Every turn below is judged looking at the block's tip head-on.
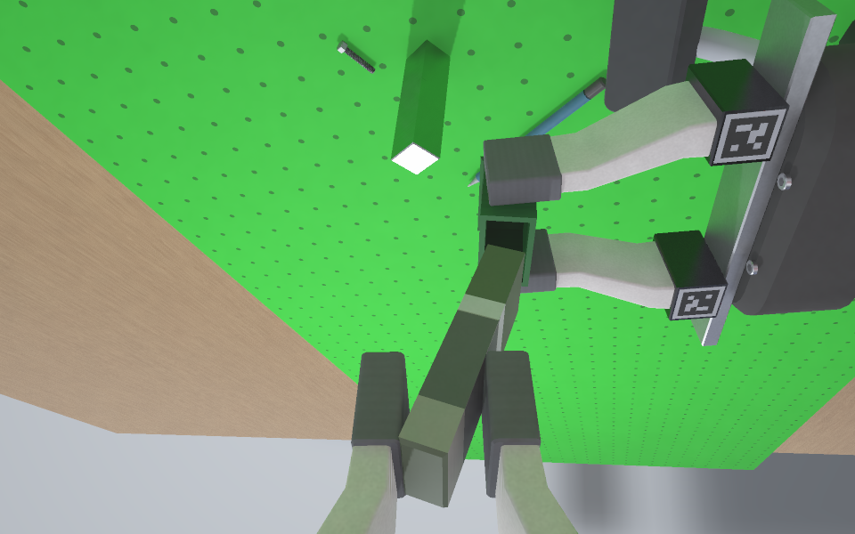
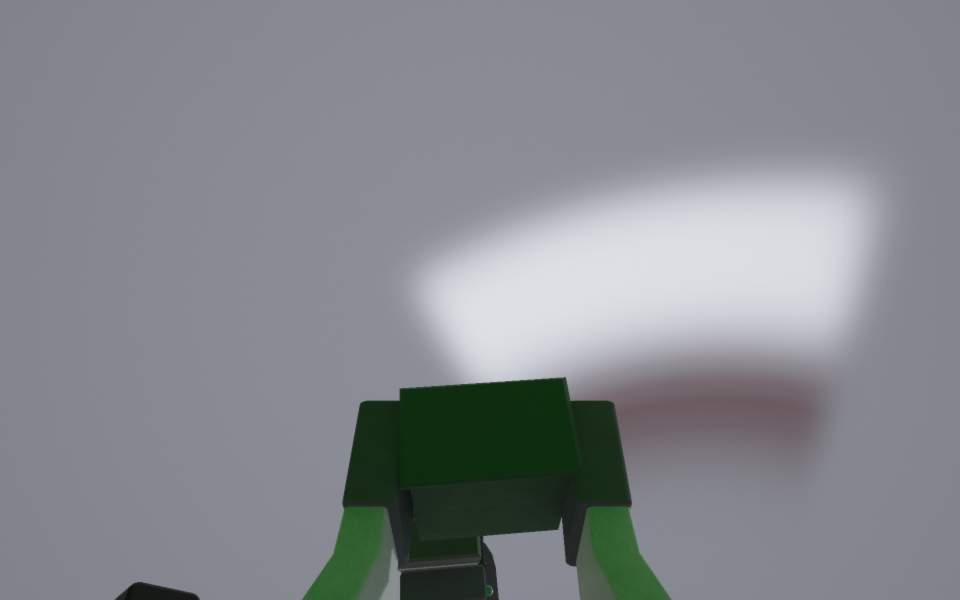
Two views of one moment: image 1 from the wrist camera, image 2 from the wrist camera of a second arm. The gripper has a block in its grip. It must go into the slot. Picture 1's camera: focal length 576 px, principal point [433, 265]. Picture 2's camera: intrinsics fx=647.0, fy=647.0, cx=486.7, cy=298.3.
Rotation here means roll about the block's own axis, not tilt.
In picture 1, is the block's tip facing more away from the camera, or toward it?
Away

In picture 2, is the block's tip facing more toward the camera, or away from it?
Toward

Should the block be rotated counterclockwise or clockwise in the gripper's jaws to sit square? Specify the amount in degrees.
0 degrees
